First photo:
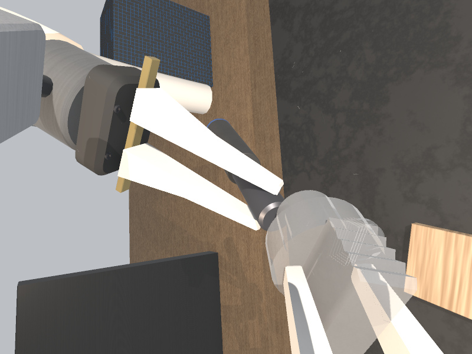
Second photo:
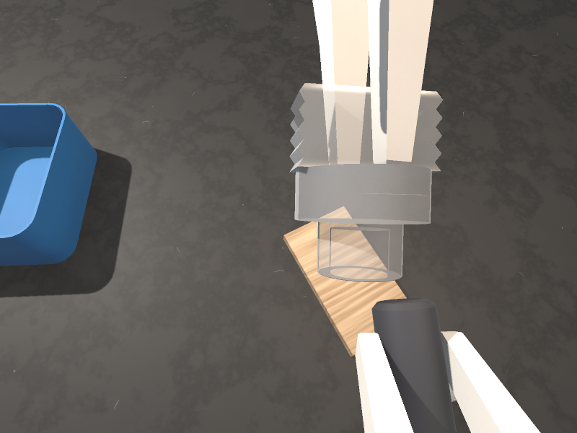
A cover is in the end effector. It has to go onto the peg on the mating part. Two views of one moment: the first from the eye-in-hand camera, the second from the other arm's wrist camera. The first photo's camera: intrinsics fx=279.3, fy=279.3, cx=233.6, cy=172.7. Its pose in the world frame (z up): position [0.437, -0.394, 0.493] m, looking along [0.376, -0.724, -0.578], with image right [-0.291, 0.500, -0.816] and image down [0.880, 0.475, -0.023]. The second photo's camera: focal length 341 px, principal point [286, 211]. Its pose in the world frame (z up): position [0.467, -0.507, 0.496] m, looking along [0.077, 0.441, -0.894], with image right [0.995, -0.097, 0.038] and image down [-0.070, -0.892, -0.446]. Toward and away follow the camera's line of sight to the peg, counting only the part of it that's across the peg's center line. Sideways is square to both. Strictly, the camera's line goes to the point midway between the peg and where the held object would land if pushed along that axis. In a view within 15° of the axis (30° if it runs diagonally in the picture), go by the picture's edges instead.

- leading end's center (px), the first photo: [304, 213]
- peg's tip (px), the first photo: [276, 219]
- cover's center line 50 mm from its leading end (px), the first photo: [338, 293]
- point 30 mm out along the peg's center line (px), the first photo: [300, 255]
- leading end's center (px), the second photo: [358, 273]
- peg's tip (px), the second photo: [402, 300]
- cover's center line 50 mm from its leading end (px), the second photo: [361, 137]
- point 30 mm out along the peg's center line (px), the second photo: [390, 215]
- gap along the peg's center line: 10.5 mm
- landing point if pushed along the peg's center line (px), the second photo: [362, 302]
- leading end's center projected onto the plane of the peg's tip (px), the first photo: [295, 203]

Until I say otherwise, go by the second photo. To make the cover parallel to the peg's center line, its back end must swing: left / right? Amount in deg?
left, 9°

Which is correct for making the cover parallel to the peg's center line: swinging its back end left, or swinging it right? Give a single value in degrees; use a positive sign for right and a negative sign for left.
-9

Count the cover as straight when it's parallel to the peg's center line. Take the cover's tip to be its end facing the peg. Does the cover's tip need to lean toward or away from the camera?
It needs to lean toward the camera.

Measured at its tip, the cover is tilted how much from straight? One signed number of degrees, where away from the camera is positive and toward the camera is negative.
+10°

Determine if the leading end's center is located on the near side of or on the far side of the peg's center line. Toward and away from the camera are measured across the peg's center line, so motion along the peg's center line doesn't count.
far side

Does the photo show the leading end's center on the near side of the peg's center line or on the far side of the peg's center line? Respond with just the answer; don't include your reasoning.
far side

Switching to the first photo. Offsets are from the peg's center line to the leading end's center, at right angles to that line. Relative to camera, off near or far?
Near

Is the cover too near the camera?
Yes
